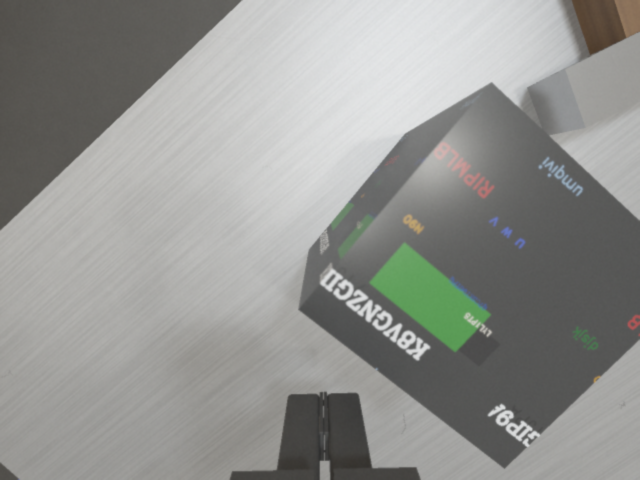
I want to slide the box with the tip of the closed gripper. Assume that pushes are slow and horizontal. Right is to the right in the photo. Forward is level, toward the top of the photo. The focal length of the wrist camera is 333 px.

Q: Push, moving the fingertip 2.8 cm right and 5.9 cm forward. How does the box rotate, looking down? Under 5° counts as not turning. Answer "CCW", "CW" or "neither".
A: CW

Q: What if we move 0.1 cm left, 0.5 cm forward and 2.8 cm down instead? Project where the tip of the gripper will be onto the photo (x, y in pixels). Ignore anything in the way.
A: (321, 357)

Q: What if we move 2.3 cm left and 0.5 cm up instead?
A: (266, 411)
